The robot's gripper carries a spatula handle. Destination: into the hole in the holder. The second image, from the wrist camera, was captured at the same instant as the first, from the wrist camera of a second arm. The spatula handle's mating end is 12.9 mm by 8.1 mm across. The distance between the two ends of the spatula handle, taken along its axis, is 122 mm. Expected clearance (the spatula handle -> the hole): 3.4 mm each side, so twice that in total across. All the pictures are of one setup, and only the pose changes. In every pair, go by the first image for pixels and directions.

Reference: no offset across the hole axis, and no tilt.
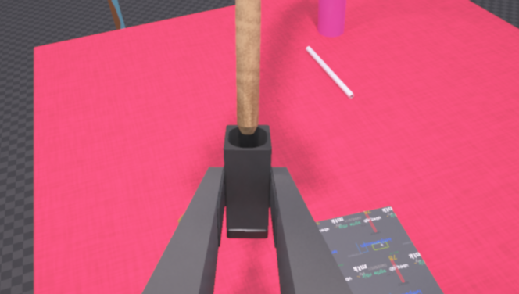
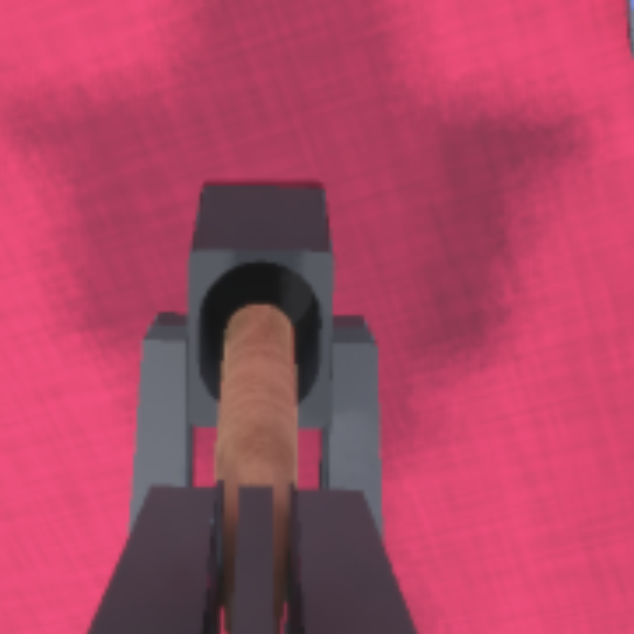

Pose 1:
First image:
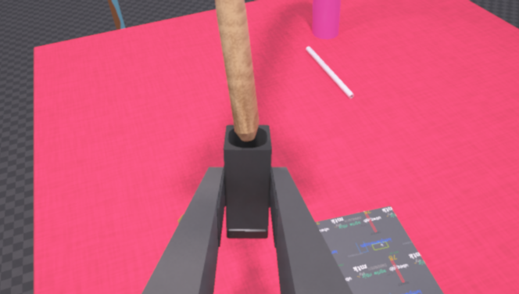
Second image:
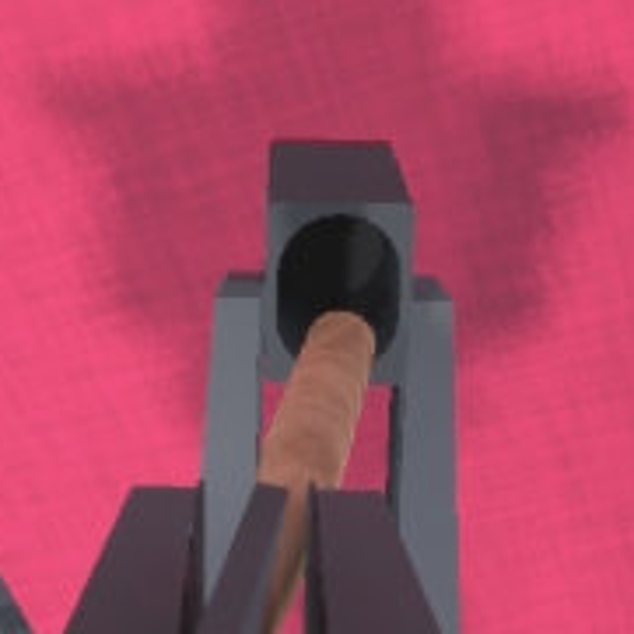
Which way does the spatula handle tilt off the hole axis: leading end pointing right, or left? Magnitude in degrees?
Right, 8°
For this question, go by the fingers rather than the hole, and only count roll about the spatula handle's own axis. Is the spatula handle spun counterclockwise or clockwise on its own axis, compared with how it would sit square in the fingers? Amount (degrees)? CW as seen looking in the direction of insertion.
Clockwise, 9°
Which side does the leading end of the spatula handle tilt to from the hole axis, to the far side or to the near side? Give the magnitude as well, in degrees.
Near side, 1°
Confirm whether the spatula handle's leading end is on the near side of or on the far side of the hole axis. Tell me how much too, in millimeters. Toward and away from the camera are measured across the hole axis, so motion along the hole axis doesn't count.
Near side, 6.4 mm
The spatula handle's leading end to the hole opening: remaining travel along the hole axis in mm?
3.0 mm

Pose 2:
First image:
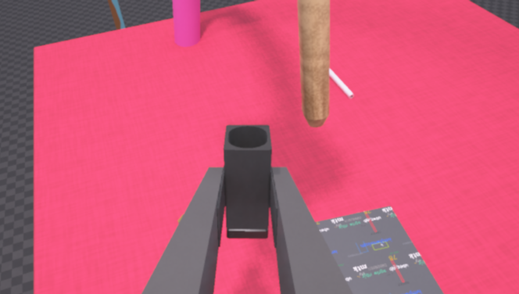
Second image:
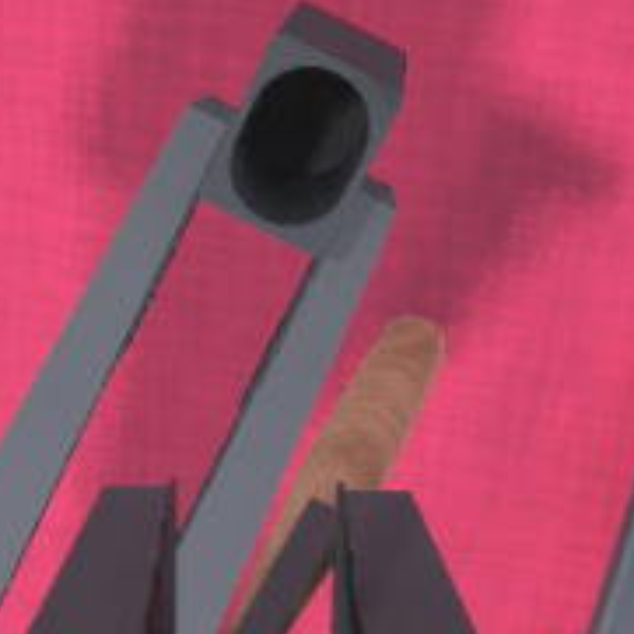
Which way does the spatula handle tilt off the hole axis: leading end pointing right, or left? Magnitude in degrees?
Right, 7°
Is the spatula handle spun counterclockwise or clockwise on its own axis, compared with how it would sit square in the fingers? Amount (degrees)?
Clockwise, 24°
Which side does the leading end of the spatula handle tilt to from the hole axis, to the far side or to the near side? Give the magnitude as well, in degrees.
Far side, 4°
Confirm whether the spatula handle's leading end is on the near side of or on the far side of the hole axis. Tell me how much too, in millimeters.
Near side, 12.1 mm
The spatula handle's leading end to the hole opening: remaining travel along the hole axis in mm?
11.9 mm

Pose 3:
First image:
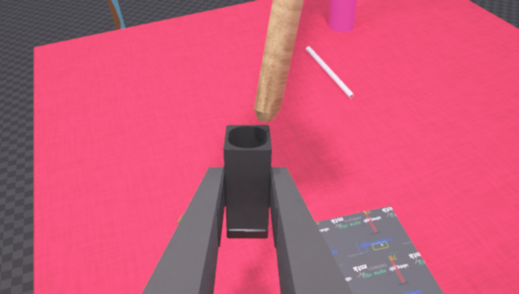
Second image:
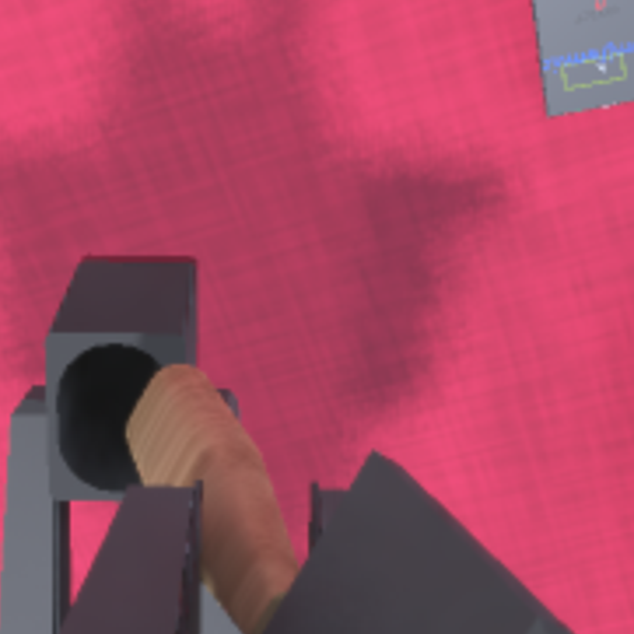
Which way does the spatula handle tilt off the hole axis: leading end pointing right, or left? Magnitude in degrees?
Left, 9°
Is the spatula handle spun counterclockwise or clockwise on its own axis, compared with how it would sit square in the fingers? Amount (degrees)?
Clockwise, 29°
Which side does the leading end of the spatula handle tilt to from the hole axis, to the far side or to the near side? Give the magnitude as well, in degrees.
Near side, 7°
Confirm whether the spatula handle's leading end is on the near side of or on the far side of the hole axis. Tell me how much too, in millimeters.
Far side, 3.6 mm
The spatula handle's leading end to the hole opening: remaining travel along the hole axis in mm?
5.5 mm

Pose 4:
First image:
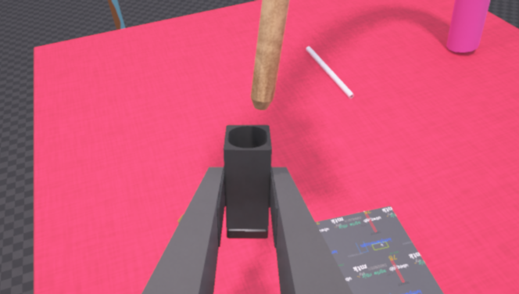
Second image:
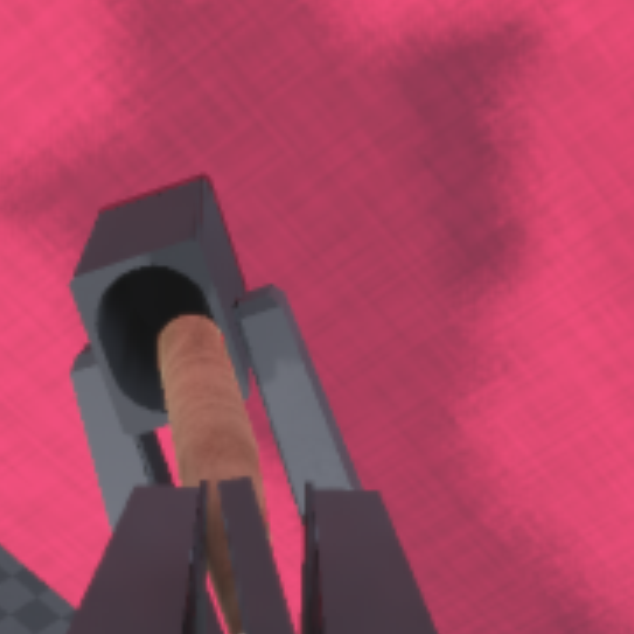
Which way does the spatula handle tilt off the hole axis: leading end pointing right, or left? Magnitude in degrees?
Left, 6°
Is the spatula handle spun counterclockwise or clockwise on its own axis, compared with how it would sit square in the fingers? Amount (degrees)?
Counterclockwise, 10°
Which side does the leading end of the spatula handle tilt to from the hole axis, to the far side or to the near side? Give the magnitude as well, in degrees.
Far side, 1°
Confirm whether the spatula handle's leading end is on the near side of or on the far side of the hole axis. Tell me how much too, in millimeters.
Near side, 0.1 mm
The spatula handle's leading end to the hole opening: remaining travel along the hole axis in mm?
12.1 mm
